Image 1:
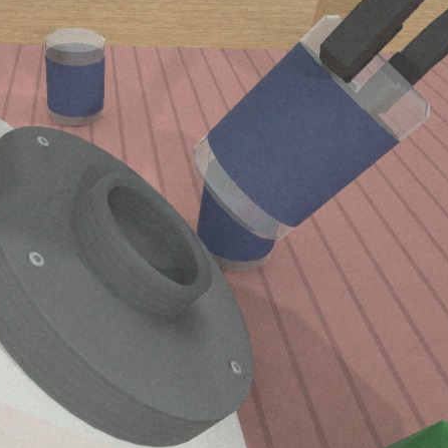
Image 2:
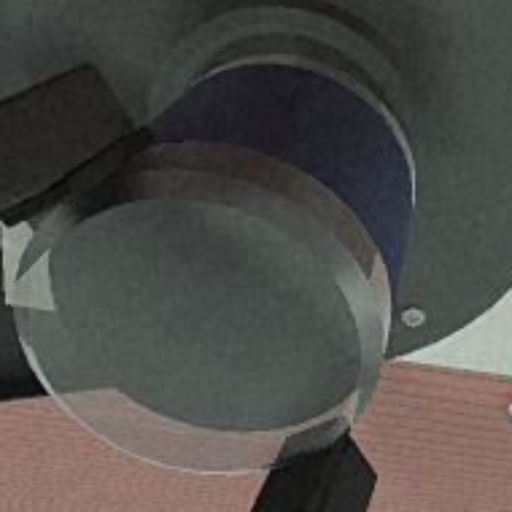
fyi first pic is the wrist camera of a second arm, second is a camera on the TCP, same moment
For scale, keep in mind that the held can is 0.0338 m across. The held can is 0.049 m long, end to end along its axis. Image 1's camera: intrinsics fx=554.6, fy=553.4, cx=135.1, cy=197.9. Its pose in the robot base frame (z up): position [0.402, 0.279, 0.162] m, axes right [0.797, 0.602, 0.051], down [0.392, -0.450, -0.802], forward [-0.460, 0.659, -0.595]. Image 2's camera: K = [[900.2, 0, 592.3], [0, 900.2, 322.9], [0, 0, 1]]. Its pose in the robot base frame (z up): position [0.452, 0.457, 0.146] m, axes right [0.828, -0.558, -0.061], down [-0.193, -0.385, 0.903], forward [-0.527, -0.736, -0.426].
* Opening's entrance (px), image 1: (158, 230)
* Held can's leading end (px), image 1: (234, 194)
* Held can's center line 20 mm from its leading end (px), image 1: (290, 144)
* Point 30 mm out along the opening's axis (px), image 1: (234, 163)
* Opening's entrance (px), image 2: (289, 147)
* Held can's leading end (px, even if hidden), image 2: (295, 172)
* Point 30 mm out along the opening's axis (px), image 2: (244, 205)
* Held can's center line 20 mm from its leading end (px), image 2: (264, 227)
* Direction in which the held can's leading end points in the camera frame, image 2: [-0.10, -0.48, 0.87]
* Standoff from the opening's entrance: 24.7 mm
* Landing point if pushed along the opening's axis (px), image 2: (324, 129)
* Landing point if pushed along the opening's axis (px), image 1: (171, 249)

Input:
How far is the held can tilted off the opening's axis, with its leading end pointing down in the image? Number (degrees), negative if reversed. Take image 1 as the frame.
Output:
+2

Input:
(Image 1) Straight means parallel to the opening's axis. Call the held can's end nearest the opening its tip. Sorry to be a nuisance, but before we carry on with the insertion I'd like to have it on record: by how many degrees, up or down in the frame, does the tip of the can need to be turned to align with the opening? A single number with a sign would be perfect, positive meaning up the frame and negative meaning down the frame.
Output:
+2°

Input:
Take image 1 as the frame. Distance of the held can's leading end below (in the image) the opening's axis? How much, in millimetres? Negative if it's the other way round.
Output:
+6.5

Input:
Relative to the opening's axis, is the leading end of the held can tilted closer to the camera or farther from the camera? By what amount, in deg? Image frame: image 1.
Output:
2° farther

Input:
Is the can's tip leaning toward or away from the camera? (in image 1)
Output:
It's leaning away from the camera.

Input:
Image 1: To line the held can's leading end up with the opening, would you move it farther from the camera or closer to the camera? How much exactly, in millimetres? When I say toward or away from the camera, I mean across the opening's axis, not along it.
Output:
2.0 mm farther

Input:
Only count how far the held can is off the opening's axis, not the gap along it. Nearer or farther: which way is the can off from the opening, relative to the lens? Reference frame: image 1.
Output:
Nearer
